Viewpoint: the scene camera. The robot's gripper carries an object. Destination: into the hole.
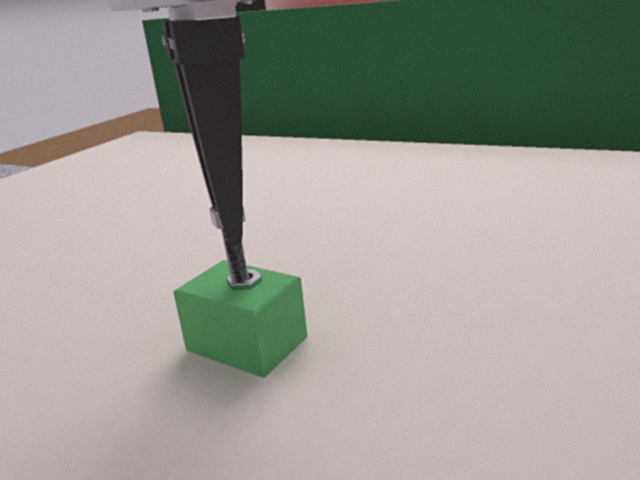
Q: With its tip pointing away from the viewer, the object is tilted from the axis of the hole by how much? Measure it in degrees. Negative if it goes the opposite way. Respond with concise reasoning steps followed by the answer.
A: Tip at (240, 279)
20 mm back along its center line: (233, 247)
If it were straight, that would be at (234, 246)
The difference has a component of 0.6 px toward the viewer
At about 0.75 px/mm, that's 0.6 / 0.75 = 0.8 mm
Its top leans asin(0.8 / 20) = 2° that way, so its tip points away from the viewer
Final answer: 2

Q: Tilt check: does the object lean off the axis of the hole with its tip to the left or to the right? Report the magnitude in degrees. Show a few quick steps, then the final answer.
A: Tip at (240, 279)
20 mm back along its center line: (233, 247)
If it were straight, that would be at (234, 246)
The difference has a component of 1.0 px to the left
At about 1.9 px/mm, that's 1.0 / 1.9 = 0.5 mm
Its top leans asin(0.5 / 20) = 1° that way, so its tip points to the right
Final answer: 1° right

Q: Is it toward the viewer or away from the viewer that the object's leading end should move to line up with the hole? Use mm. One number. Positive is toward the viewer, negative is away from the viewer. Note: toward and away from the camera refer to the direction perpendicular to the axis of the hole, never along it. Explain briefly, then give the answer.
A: Tip at (240, 279), hole at (243, 276)
Gap along the axis ≈ 0.4 mm
Pushed straight in, it lands at (240, 280)
Its miss has a component of 2.8 px toward the viewer
Scale that way ≈ 0.82 px/mm
Offset = 2.8 / 0.82 = 3.4 mm
Final answer: -3.4
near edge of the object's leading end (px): (240, 283)
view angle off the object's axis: 61°
